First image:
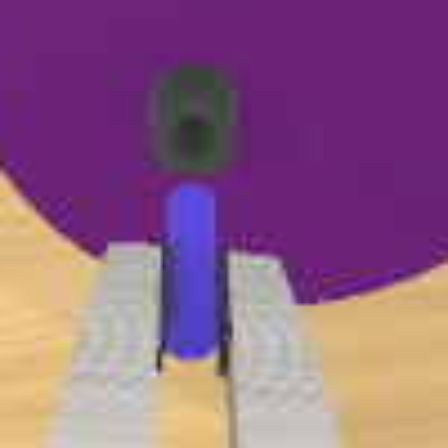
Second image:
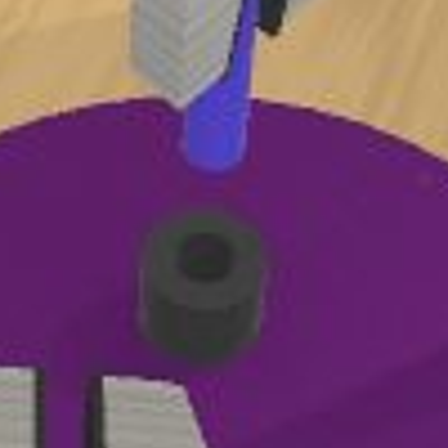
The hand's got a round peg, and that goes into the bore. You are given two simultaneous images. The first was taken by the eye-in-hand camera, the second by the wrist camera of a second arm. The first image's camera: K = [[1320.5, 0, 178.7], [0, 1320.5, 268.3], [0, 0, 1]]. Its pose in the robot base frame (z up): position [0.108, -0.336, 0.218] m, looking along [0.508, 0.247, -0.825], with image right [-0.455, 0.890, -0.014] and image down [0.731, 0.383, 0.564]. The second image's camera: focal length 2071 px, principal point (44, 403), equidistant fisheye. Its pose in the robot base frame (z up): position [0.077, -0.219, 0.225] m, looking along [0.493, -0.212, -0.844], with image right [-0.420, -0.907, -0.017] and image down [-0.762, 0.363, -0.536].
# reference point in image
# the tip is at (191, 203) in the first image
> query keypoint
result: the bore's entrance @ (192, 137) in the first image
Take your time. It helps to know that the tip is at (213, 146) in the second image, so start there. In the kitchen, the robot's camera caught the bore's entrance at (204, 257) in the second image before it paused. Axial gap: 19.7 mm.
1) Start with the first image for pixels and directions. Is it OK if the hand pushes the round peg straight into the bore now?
Yes. It's lined up and straight, so guide it straight in.
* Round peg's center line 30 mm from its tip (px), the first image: (190, 329)
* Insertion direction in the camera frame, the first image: [0.01, -0.56, 0.83]
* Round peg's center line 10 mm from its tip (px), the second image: (218, 83)
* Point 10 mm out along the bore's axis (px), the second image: (209, 203)
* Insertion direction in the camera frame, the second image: [0.02, 0.54, 0.84]
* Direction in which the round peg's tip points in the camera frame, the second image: [0.02, 0.54, 0.84]
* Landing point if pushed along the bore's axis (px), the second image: (204, 257)
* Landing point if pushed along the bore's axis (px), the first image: (192, 137)
